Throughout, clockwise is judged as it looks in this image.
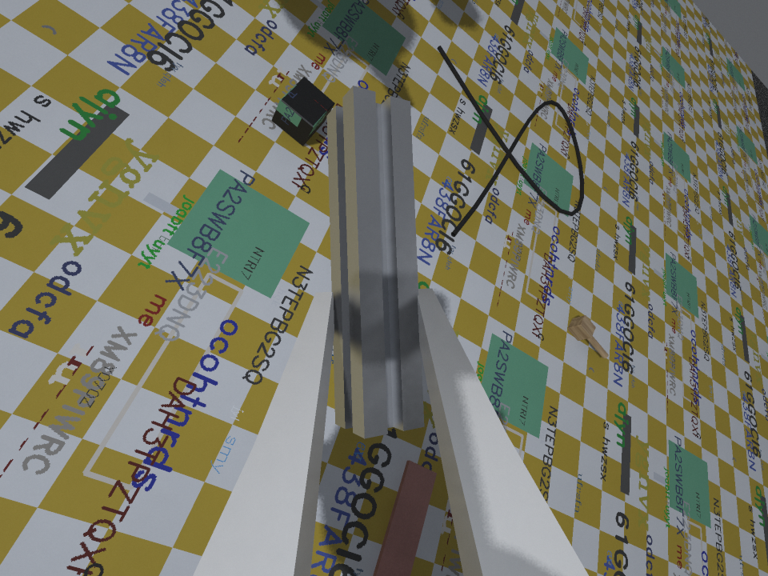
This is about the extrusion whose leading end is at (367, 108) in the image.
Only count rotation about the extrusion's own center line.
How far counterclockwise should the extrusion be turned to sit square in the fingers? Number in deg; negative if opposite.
28
